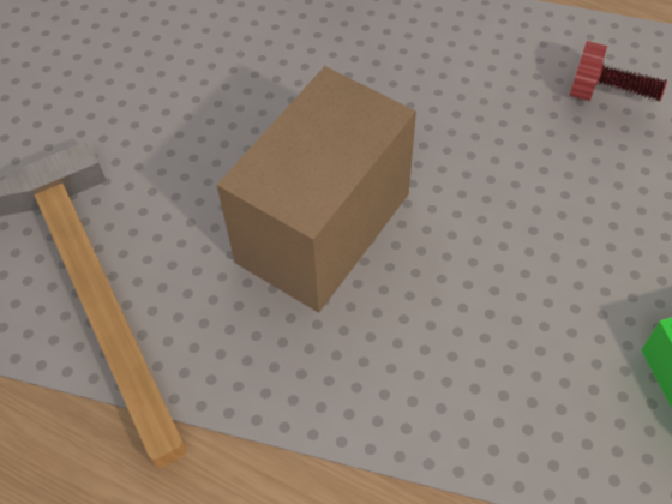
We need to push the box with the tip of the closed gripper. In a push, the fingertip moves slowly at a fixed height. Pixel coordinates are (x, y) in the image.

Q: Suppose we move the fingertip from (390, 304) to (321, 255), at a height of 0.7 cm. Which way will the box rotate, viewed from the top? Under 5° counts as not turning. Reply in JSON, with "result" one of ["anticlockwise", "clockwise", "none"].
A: {"result": "clockwise"}
